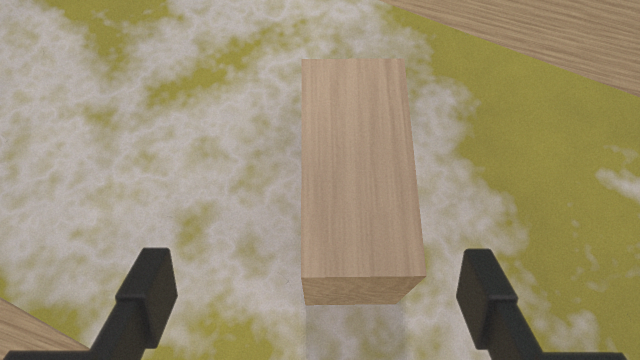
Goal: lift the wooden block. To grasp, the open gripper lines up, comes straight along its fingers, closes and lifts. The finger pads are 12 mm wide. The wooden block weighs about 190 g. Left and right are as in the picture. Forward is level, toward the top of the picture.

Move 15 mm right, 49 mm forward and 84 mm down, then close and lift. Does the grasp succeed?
Yes
